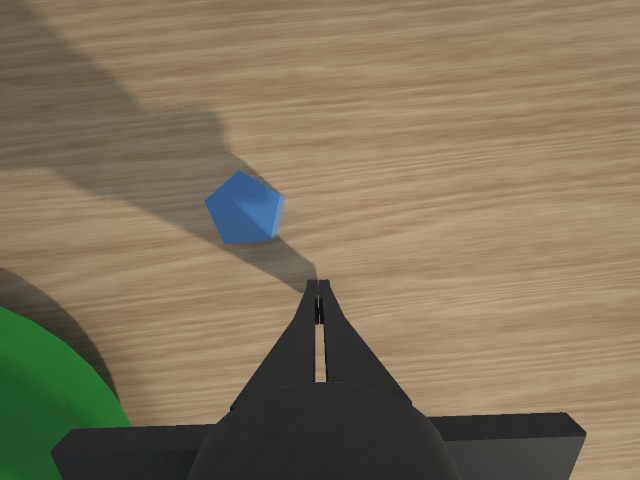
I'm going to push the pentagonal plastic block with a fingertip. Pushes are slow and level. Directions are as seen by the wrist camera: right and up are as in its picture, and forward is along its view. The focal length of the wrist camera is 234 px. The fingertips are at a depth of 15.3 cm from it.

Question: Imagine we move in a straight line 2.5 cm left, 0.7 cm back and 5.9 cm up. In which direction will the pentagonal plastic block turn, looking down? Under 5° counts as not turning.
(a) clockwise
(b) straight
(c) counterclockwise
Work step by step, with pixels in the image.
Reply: The push goes from (318, 291) to (277, 199).
In the image, it goes mostly up.
The center of mass is at (249, 210).
The push's line passes right of the center of mass.
Pushing up, right of the center of mass, turns it counterclockwise.
Answer: c
